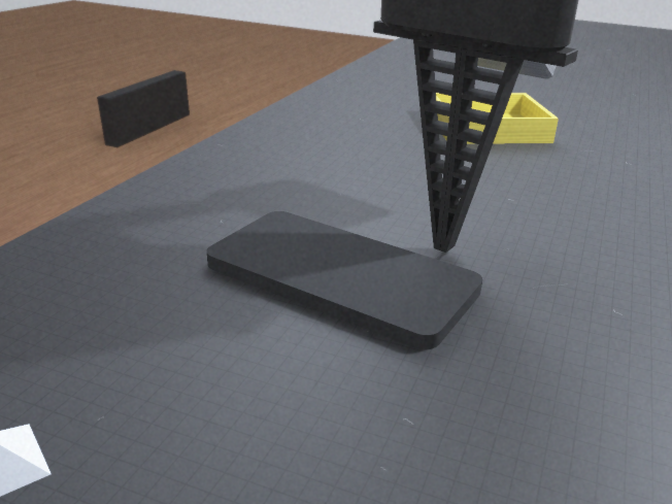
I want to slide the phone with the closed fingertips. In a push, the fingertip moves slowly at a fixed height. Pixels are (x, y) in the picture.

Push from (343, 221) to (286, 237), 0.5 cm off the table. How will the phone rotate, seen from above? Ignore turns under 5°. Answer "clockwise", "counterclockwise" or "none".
counterclockwise
